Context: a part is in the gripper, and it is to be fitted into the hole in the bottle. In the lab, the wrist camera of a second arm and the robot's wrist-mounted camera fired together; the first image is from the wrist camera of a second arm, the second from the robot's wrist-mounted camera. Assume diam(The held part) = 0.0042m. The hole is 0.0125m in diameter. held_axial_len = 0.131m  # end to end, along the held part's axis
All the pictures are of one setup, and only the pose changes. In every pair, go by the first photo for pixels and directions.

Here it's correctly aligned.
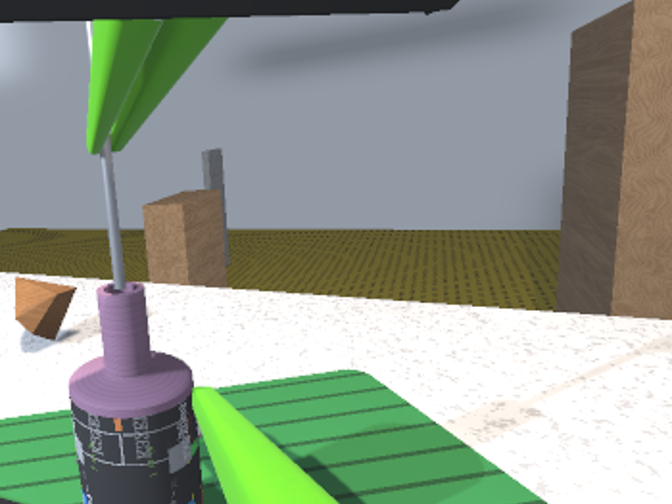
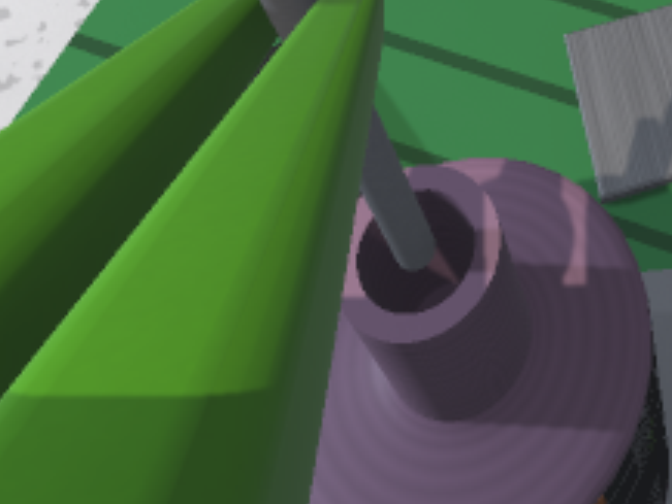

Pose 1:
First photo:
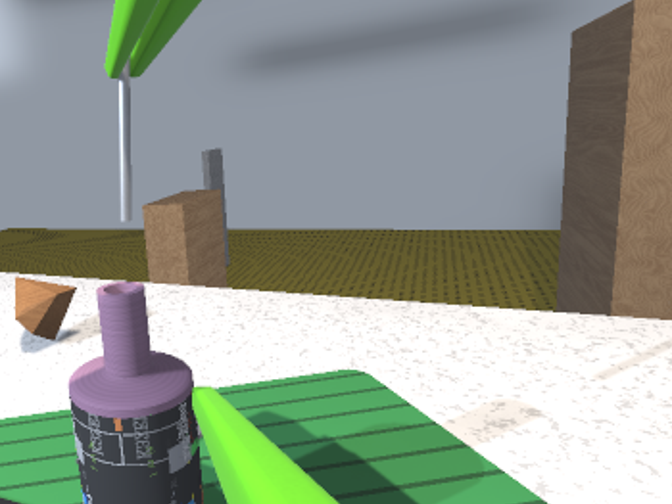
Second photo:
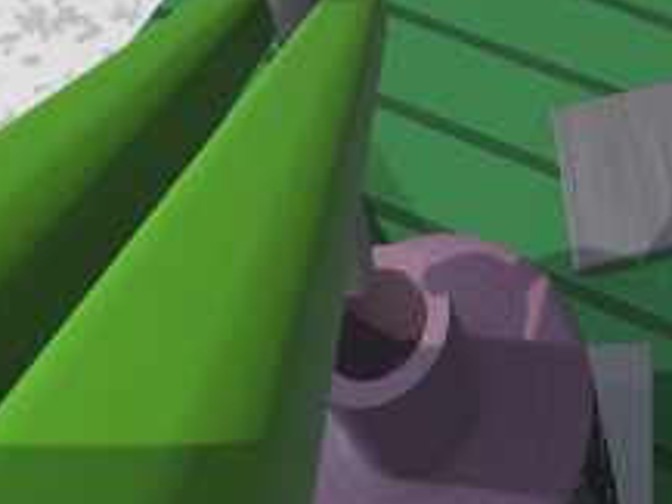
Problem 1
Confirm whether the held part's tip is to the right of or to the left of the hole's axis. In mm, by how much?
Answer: right, 4.5 mm
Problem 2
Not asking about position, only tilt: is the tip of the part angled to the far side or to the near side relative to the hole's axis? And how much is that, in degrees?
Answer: near side, 4°
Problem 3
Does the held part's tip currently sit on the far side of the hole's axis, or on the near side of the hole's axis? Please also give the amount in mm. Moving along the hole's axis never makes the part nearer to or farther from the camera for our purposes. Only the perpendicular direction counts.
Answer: near side, 1.6 mm
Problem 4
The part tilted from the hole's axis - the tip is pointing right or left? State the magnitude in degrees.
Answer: left, 5°
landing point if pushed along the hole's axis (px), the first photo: [132, 288]

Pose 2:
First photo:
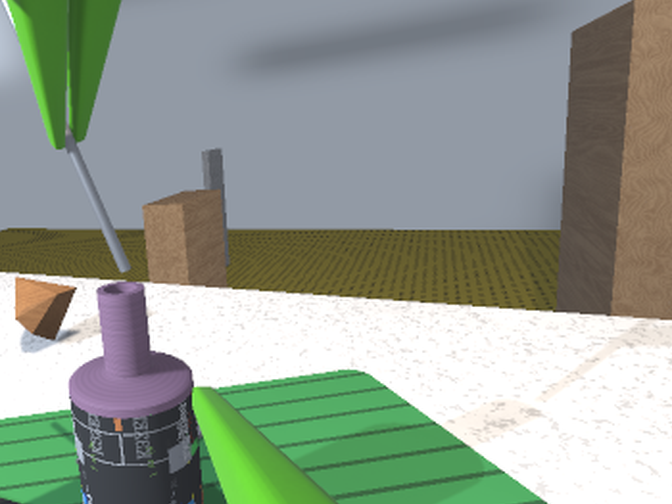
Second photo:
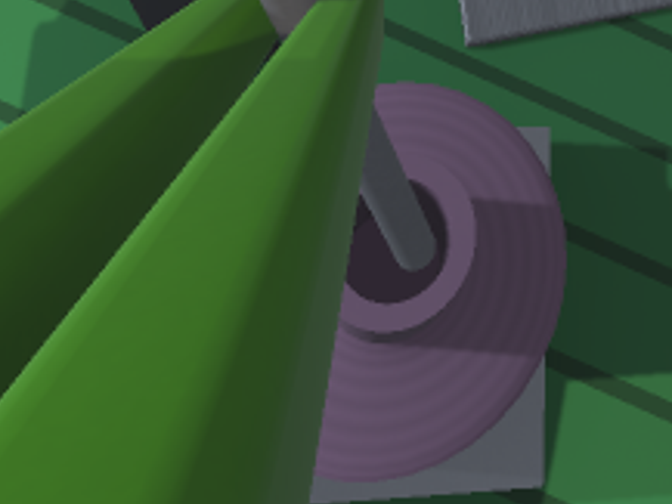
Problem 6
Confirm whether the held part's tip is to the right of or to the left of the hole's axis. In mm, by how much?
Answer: right, 2.7 mm
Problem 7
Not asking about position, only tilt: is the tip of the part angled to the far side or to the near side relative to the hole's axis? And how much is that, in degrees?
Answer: near side, 6°
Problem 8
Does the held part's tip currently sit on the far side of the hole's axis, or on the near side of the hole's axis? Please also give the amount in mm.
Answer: near side, 0.3 mm
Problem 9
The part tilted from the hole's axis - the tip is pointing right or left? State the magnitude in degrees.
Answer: right, 18°
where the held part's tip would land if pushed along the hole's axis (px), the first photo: [127, 287]

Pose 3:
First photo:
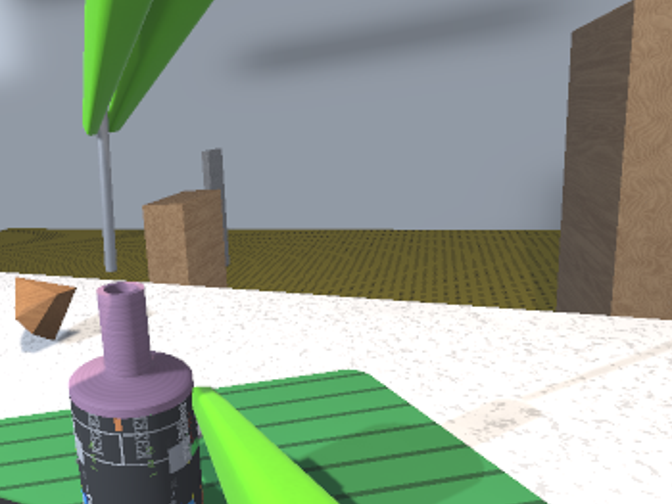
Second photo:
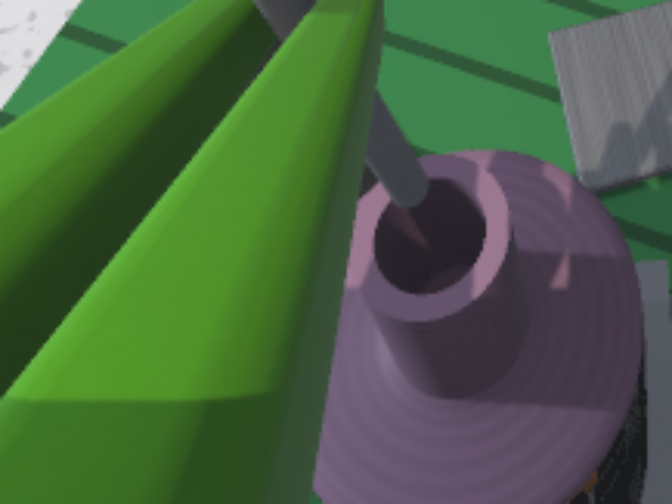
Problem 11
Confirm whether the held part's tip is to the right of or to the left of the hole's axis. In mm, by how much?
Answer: left, 2.6 mm
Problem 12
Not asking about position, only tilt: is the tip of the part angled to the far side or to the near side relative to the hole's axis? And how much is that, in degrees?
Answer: far side, 7°
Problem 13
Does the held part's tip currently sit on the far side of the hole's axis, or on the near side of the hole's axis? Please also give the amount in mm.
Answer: far side, 1.6 mm
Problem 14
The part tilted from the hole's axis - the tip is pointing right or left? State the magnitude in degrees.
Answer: left, 3°
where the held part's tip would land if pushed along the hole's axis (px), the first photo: [113, 287]
